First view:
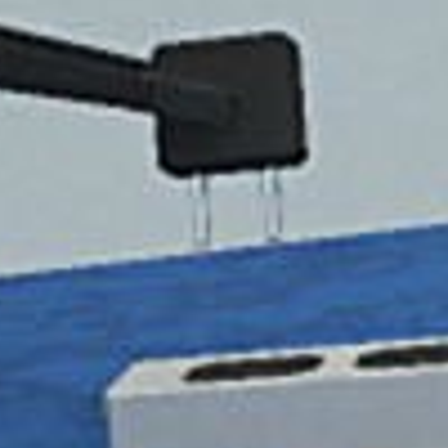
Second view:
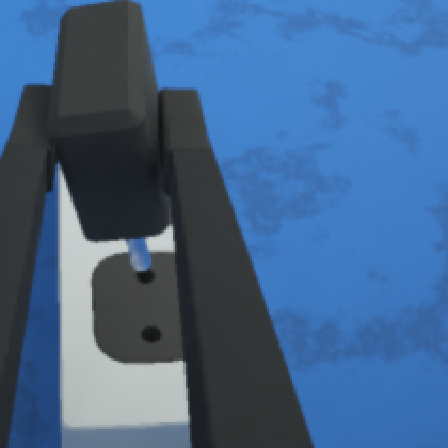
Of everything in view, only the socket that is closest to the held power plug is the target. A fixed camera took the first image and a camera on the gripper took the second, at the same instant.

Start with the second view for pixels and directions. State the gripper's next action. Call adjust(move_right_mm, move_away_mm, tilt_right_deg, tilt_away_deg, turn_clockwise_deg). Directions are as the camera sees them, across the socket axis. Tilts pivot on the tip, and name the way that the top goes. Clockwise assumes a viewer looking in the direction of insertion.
adjust(3.2, 1.6, 12, 2, -4)
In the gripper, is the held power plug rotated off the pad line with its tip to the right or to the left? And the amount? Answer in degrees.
12 degrees right
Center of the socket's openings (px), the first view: x=253, y=368
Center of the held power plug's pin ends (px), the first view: x=238, y=243
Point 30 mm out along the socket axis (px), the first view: x=241, y=253
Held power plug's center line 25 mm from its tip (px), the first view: x=232, y=147
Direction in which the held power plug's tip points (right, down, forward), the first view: [0.08, 0.99, -0.14]
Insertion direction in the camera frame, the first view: [0.10, 0.99, 0.07]
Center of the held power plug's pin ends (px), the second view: x=141, y=231
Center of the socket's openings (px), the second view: x=148, y=304
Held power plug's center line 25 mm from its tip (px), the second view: x=122, y=157
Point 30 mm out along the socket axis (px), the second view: x=155, y=232
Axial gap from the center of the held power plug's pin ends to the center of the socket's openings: 32 mm
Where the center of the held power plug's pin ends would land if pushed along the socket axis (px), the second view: x=135, y=308
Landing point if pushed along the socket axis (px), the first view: x=251, y=366
